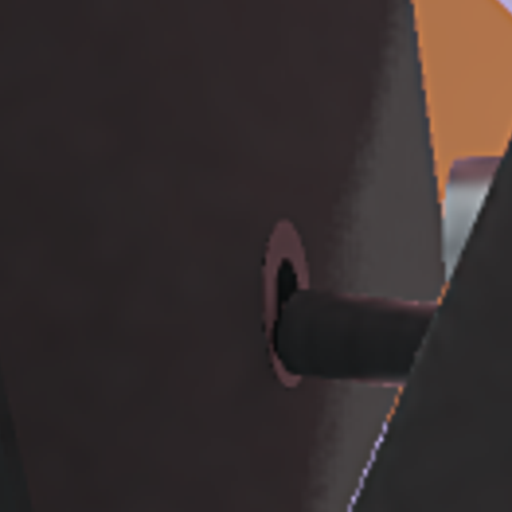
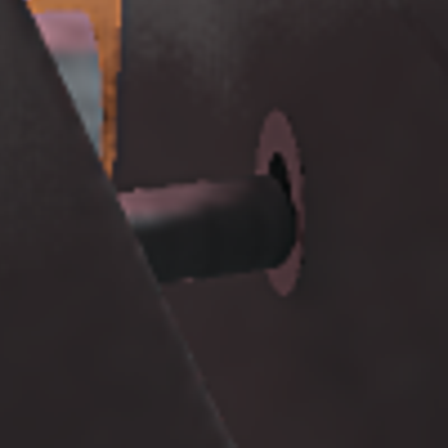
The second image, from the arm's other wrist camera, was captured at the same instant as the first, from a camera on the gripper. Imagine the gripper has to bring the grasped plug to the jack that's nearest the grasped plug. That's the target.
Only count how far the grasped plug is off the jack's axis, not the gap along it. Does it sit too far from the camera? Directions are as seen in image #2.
No.
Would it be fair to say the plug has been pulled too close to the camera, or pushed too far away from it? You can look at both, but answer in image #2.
pulled
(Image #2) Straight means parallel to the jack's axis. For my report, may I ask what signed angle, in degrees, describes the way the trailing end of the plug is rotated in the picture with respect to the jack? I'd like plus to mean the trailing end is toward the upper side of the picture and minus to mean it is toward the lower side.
-5°
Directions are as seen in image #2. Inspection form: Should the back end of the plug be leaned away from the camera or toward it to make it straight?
The back end should be leaned 15° away from the camera.
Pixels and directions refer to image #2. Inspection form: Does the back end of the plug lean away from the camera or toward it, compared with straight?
The back end leans 15° toward the camera.
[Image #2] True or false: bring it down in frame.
False
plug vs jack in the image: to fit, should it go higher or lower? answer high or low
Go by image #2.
high
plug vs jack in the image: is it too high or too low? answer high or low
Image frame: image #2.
low
